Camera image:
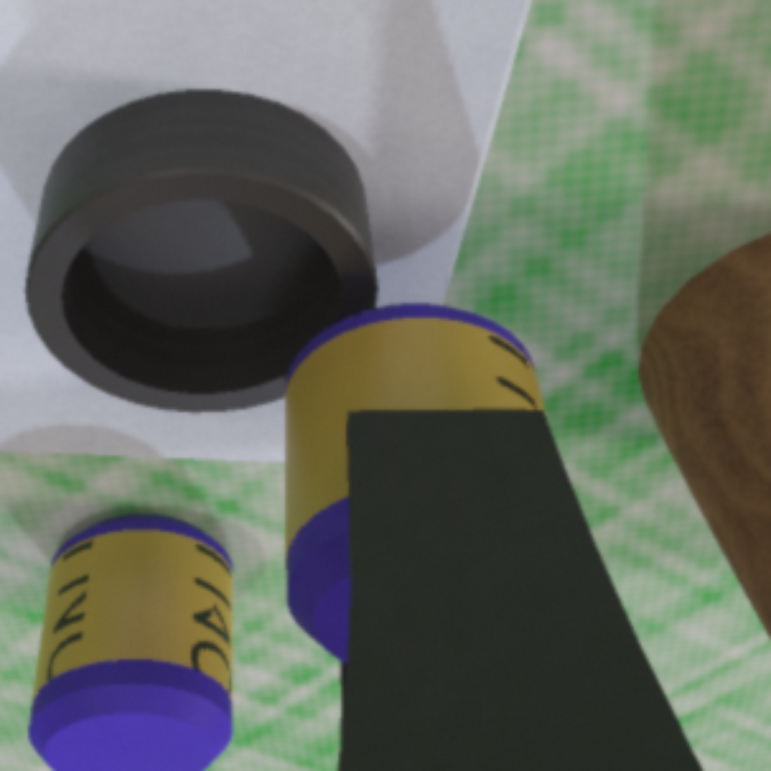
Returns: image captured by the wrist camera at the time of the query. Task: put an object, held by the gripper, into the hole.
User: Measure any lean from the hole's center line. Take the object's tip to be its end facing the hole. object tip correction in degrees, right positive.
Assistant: -2
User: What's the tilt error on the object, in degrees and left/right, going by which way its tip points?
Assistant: 2° right
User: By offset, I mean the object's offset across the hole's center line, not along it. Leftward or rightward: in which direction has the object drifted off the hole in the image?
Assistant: Rightward
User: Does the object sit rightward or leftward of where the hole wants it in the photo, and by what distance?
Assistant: Rightward, 18 mm
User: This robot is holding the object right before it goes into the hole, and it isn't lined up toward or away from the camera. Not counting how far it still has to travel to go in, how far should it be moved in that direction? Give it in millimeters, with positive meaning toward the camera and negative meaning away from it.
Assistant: +10 mm
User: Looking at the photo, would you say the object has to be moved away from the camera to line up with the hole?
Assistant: No
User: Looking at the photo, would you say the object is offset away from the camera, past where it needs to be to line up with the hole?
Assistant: Yes
